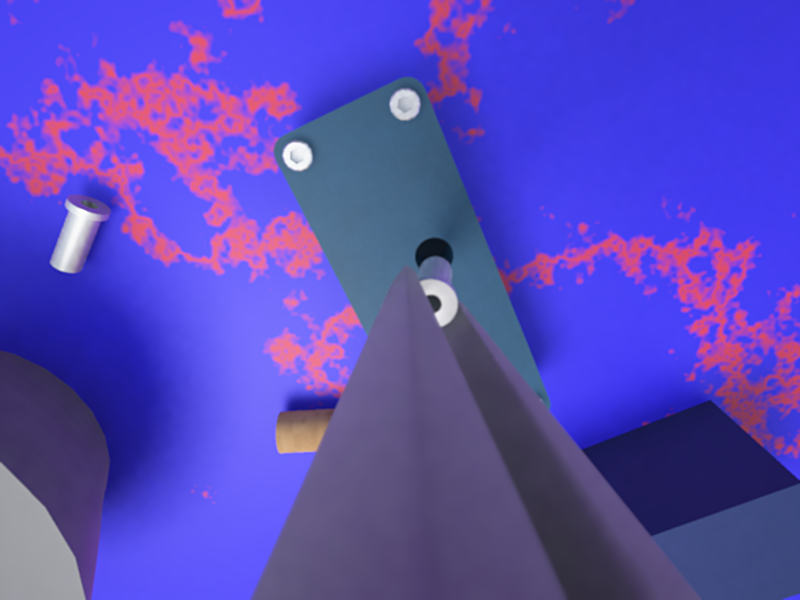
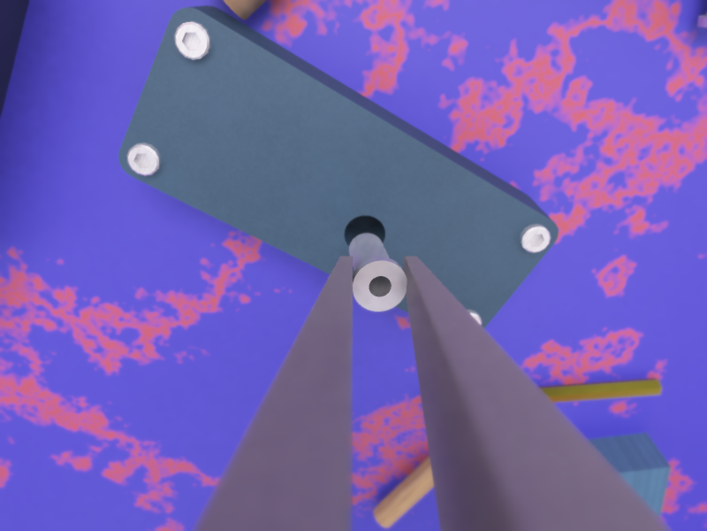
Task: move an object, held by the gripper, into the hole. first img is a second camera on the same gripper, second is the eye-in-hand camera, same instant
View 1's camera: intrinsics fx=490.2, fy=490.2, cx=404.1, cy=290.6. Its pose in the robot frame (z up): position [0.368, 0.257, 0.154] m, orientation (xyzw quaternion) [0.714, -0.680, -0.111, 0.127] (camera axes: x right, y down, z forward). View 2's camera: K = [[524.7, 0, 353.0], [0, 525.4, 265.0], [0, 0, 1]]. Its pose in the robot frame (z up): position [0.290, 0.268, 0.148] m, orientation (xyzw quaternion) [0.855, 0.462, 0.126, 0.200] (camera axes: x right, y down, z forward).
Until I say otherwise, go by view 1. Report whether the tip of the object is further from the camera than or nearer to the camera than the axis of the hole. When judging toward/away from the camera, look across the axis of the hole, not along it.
further
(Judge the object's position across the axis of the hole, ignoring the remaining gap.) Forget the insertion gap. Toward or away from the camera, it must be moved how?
Toward the camera
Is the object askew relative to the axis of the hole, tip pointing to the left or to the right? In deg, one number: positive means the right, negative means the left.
7
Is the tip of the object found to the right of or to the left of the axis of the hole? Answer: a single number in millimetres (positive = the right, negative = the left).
-0.6
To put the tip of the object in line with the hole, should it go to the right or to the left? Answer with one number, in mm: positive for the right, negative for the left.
0.6
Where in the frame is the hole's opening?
(434, 256)
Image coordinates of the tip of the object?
(435, 272)
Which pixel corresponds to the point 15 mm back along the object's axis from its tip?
(432, 295)
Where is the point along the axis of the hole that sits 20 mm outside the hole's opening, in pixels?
(440, 281)
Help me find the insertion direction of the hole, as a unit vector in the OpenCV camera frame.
[-0.01, -0.33, 0.94]
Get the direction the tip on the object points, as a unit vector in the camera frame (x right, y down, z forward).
[0.10, -0.36, 0.93]
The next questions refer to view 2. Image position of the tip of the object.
(366, 249)
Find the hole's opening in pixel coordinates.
(364, 234)
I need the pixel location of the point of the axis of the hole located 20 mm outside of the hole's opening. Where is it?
(369, 274)
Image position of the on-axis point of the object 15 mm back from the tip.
(376, 276)
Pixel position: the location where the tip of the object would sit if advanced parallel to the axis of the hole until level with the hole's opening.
(363, 230)
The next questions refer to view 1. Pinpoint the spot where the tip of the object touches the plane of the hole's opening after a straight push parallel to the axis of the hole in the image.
(432, 260)
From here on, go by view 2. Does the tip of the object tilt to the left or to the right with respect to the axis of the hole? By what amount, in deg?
left, 5°
